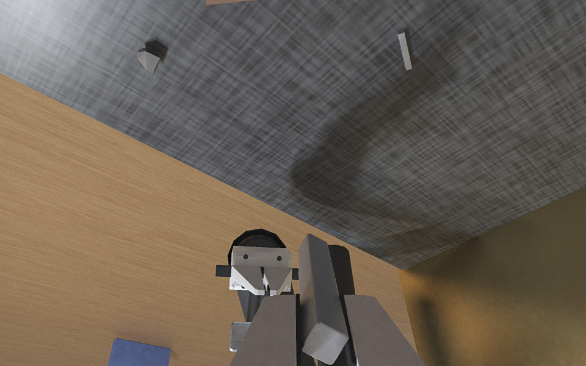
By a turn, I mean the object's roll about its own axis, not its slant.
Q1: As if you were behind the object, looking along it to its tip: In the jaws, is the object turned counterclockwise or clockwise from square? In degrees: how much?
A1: Clockwise, 29°
